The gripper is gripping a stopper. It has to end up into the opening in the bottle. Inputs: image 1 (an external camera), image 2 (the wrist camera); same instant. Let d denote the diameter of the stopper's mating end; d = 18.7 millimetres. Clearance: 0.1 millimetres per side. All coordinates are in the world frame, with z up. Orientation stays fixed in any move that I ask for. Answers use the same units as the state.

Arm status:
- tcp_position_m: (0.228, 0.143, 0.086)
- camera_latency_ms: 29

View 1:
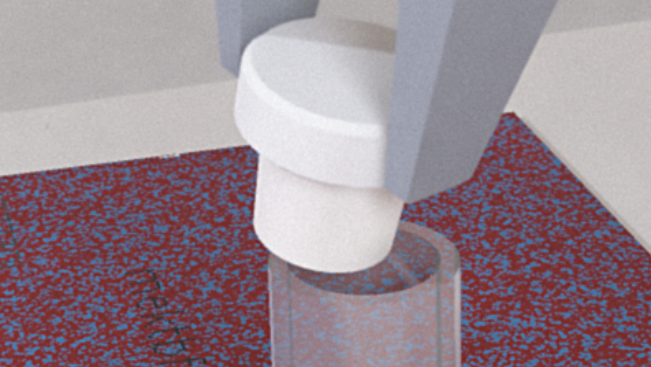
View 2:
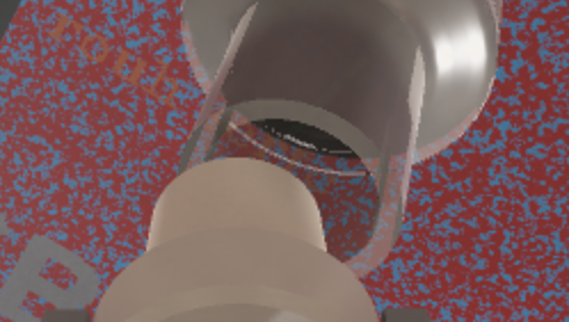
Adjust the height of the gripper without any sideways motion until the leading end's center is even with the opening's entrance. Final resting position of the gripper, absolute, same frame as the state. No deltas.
(0.228, 0.143, 0.083)
